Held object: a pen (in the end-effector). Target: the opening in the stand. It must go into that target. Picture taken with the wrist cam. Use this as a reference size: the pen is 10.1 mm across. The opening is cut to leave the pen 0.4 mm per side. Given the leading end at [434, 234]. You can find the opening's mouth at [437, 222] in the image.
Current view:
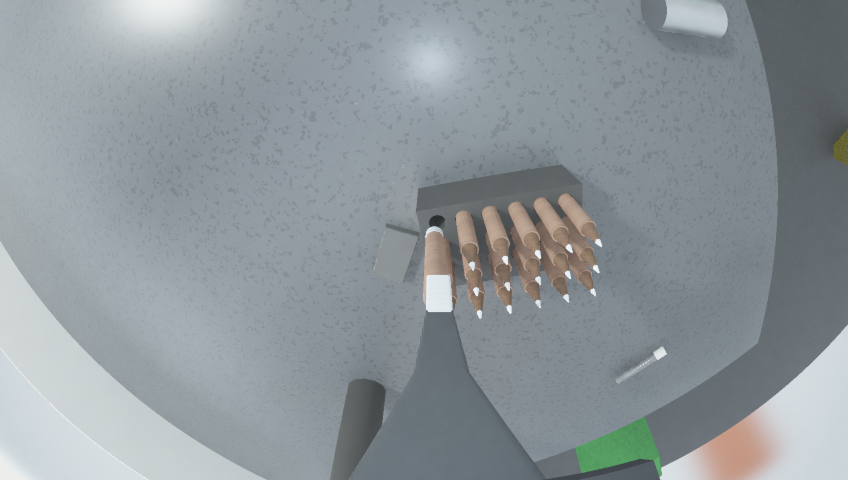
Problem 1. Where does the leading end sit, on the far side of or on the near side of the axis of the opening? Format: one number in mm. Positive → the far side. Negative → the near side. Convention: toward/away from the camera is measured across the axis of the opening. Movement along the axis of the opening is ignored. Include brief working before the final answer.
Leading end at [434, 234], opening at [437, 222]
Gap along the axis ≈ 19.0 mm
Pushed straight in, it lands at [434, 219]
Its miss has a component of 3.6 px to the near side
Scale that way ≈ 1.41 px/mm
Offset = 3.6 / 1.41 = 2.6 mm
Answer: -2.6

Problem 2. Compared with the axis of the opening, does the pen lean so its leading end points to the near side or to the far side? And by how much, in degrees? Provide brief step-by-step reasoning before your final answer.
If it were straight, the pen would be seen about 30° from end-on
It's seen about 19° from end-on
Its tail end leans 30 - 19 = 11° to the near side, so its leading end points to the far side
Answer: far side, 11 deg

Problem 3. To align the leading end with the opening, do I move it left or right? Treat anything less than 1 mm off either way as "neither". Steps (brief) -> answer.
Leading end at [434, 234], opening at [437, 222]
Gap along the axis ≈ 19.0 mm
Pushed straight in, it lands at [434, 219]
Its miss has a component of 3.2 px left
Scale that way ≈ 1.59 px/mm
Offset = 3.2 / 1.59 = 2.0 mm
Answer: right

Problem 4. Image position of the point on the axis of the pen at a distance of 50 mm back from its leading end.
[435, 270]

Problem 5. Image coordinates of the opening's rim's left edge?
[428, 223]

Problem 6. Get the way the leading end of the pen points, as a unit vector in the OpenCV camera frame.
[0.02, -0.34, 0.94]

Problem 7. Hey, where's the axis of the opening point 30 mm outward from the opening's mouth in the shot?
[438, 248]

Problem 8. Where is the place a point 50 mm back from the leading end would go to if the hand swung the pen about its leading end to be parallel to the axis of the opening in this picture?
[435, 289]

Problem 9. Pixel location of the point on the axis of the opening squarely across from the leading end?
[438, 238]
